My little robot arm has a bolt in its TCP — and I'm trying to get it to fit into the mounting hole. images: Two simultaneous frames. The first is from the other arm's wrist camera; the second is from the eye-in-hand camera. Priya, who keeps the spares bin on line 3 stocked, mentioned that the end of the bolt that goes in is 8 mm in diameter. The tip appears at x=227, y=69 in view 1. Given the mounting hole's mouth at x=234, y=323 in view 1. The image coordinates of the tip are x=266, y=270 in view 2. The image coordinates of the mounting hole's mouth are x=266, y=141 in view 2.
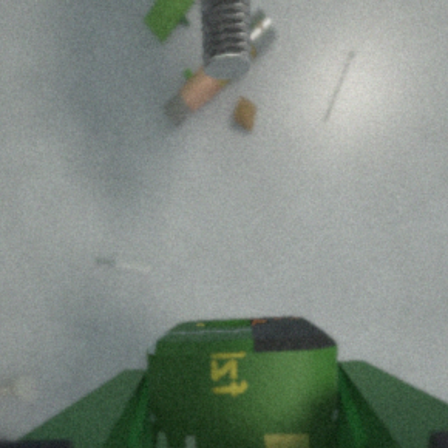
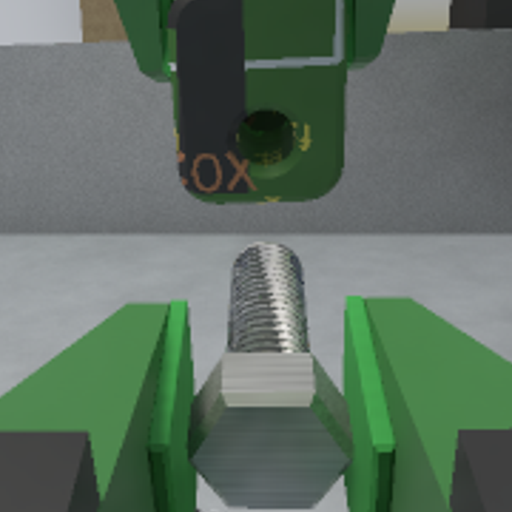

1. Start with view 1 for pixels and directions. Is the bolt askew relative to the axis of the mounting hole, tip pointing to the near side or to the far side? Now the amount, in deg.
0°
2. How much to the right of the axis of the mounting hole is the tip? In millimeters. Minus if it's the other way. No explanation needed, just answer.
+0.4
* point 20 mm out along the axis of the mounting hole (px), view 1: x=229, y=204
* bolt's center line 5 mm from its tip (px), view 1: x=226, y=34
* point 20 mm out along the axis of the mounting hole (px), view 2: x=267, y=195
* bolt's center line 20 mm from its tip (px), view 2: x=268, y=380
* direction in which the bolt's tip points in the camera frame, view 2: [0.09, -0.51, 0.86]
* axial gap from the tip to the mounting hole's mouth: 40.4 mm
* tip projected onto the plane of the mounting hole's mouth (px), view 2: x=263, y=141
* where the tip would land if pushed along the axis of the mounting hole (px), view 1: x=236, y=322
